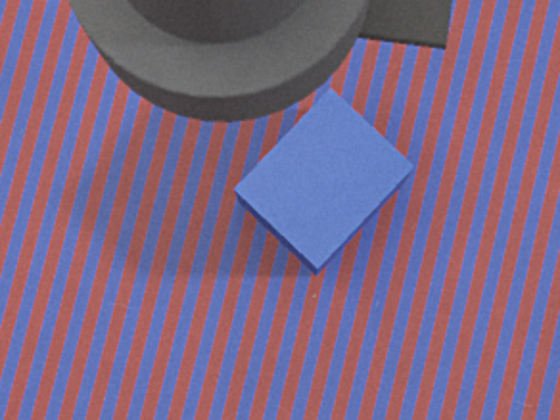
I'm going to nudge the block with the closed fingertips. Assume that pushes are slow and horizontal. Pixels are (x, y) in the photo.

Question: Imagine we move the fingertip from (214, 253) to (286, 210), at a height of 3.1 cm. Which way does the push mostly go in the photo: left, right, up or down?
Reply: right

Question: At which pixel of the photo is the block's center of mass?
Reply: (323, 185)

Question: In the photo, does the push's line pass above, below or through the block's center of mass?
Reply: Through it

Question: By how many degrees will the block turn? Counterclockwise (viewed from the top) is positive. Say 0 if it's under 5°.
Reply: 0
